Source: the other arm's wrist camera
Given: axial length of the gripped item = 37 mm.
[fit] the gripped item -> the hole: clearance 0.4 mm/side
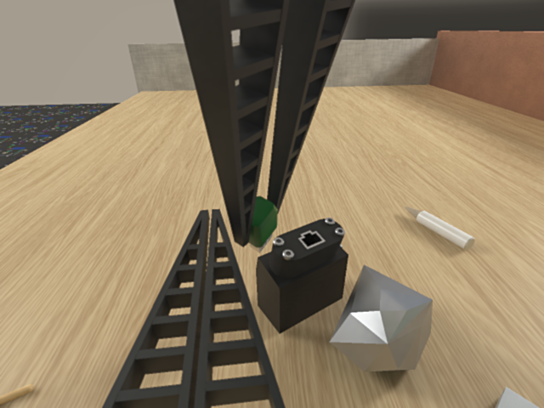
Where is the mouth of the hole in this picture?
x=311, y=239
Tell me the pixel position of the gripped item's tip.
x=261, y=241
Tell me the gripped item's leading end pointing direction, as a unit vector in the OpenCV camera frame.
[0.01, 0.47, 0.88]
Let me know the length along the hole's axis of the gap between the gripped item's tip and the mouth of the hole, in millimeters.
19.1 mm
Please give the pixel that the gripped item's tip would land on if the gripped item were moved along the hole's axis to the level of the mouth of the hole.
x=257, y=263
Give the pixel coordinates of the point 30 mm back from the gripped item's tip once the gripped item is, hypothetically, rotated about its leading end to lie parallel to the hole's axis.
x=267, y=200
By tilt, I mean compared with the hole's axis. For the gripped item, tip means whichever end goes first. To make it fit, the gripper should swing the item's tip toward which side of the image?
Left
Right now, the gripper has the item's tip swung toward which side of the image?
Right
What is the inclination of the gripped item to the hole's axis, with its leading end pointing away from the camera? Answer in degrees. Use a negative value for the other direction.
21
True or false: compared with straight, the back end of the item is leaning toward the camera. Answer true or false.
true
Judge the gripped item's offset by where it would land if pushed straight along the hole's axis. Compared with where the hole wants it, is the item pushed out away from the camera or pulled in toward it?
Pulled in
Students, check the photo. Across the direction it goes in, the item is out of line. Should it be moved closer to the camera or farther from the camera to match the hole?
Farther
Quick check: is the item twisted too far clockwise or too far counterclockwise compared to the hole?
counterclockwise
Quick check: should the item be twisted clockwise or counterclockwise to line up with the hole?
clockwise
